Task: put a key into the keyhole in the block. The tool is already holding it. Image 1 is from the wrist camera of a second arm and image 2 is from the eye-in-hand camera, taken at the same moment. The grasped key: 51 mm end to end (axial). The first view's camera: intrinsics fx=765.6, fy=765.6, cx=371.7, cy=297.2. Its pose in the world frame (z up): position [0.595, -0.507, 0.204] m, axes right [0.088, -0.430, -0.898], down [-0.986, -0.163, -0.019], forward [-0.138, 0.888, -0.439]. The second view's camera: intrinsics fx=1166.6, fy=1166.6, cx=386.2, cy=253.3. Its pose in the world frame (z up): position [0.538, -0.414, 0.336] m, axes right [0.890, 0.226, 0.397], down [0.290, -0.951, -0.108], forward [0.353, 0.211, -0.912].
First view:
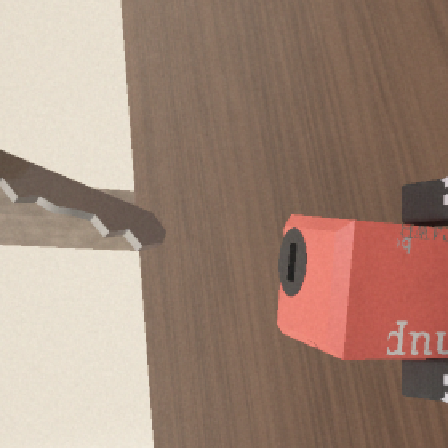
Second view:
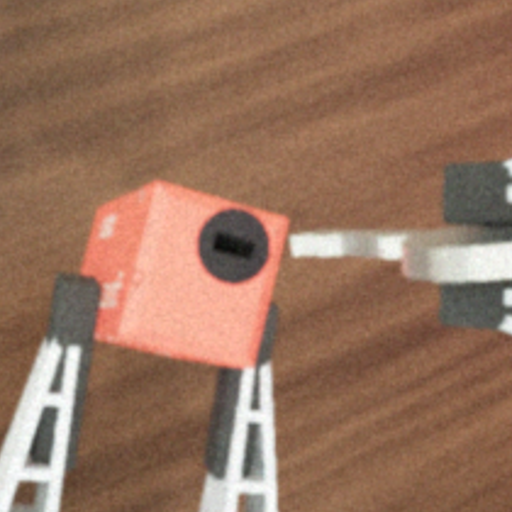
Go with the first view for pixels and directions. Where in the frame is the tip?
(162, 239)
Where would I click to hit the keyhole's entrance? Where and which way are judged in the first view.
(292, 262)
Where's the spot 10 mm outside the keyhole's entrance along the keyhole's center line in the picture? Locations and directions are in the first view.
(238, 259)
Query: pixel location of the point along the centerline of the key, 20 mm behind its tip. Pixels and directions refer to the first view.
(36, 189)
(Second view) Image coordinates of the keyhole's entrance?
(234, 246)
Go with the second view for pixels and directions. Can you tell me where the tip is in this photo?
(296, 242)
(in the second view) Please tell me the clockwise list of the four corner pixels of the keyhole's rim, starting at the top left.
(216, 231), (256, 242), (251, 260), (211, 249)
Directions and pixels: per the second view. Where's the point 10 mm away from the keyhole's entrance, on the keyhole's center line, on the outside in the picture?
(252, 242)
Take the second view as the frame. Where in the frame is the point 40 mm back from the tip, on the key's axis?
(505, 246)
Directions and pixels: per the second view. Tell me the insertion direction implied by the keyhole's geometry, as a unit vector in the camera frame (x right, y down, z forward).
[-0.40, 0.04, 0.92]
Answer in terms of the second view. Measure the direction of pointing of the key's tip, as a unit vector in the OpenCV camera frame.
[-0.66, -0.02, 0.75]
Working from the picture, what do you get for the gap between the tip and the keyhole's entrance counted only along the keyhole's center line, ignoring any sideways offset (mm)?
23 mm
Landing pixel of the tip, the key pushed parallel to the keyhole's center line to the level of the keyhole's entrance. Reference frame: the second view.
(248, 250)
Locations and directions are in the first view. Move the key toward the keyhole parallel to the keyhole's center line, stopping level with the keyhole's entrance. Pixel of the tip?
(293, 248)
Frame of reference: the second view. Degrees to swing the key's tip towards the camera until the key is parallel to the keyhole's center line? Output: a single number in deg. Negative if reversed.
-17
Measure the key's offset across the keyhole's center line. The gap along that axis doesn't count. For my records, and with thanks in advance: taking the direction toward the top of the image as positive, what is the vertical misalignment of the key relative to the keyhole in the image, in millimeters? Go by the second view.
-1 mm
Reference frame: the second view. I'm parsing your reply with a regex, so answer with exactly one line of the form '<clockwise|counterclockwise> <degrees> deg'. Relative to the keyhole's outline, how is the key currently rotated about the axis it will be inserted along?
counterclockwise 25 deg
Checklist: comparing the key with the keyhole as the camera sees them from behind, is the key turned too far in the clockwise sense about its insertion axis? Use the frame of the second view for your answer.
No
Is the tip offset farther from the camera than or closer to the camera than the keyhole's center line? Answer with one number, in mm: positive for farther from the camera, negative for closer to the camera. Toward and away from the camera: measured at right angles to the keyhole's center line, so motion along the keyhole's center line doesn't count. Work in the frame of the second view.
2
